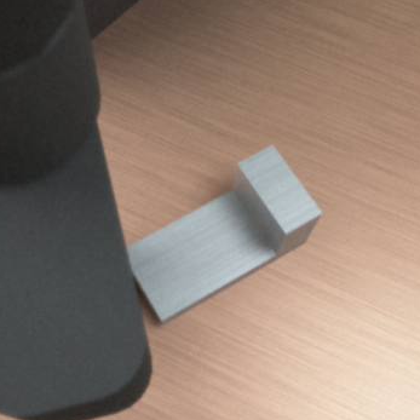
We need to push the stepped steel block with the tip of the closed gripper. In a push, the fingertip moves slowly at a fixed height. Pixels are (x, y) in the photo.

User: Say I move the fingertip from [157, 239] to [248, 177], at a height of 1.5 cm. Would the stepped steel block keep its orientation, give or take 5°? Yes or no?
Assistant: No
